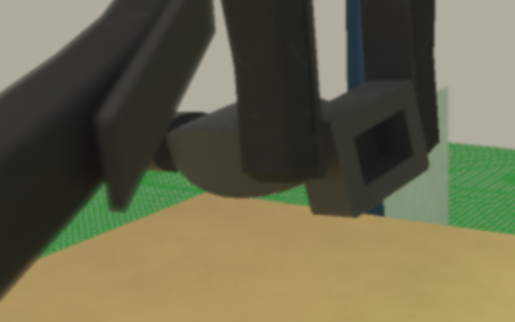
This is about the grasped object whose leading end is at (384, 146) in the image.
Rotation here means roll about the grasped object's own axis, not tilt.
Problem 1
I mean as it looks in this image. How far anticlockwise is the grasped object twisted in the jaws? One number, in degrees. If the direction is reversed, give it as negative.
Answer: 15
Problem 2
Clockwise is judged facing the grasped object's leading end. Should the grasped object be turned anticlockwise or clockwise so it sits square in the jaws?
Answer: clockwise
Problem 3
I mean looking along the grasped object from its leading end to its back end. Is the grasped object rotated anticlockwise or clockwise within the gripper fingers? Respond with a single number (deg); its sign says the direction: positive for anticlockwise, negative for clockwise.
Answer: 15
